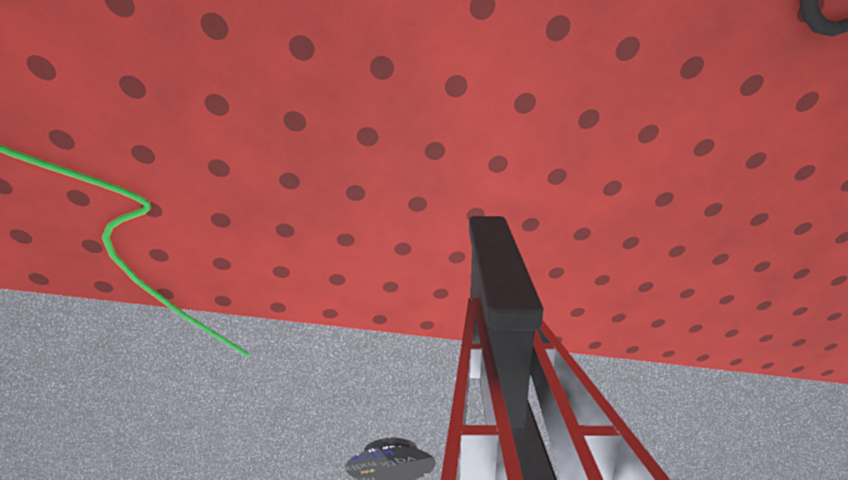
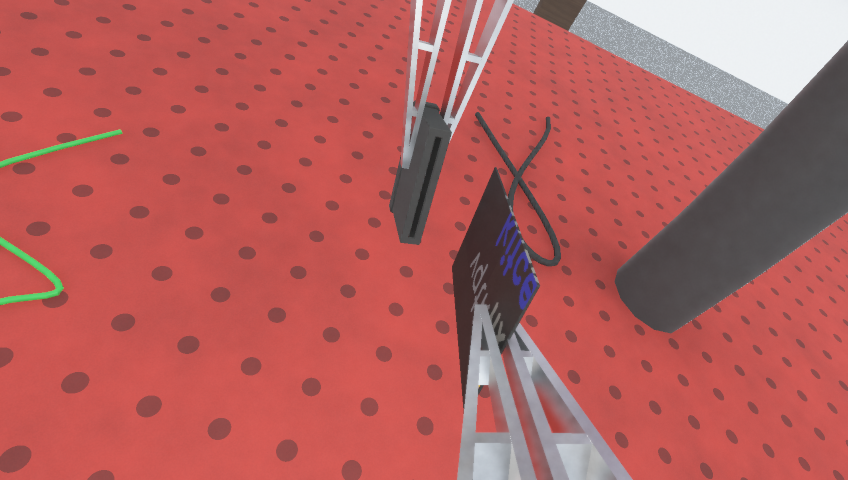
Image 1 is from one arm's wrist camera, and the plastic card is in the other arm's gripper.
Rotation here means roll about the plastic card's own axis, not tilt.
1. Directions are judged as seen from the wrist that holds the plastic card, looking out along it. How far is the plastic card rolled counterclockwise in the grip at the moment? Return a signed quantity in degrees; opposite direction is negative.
-18
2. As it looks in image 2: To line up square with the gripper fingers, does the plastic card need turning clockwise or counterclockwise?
counterclockwise
